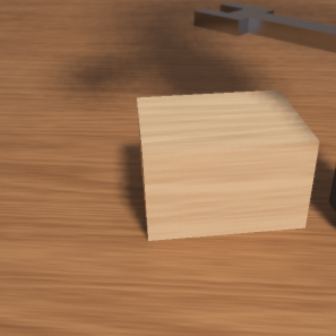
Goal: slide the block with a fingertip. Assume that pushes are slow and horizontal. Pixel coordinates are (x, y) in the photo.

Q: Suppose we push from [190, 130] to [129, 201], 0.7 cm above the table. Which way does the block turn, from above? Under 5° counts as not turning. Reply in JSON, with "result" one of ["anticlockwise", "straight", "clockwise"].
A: {"result": "anticlockwise"}
